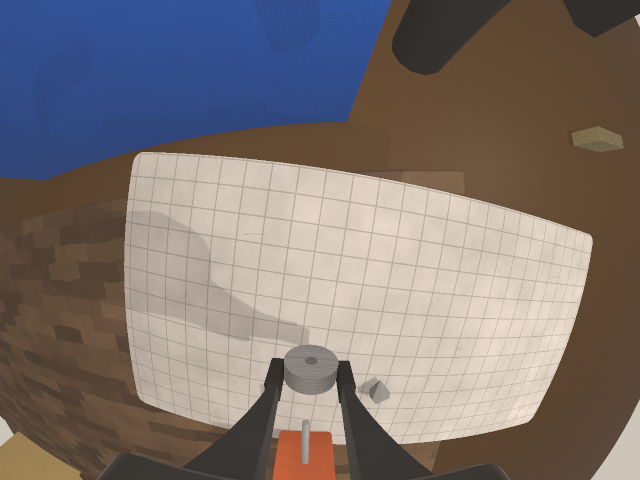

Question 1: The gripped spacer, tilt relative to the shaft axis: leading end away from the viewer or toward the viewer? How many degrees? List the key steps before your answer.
Leading end at (309,376)
10 mm back along its center line: (310,367)
If it were straight, that would be at (310,365)
The difference has a component of 1.1 px toward the viewer
At about 0.72 px/mm, that's 1.1 / 0.72 = 1.5 mm
Its rear end leans asin(1.5 / 10) = 9° that way, so its leading end points away from the viewer
So: away, 9°
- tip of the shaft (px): (305,422)
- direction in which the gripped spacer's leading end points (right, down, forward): [-0.08, 0.96, 0.26]
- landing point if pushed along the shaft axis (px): (308,420)
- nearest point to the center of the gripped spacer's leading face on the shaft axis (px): (306,377)
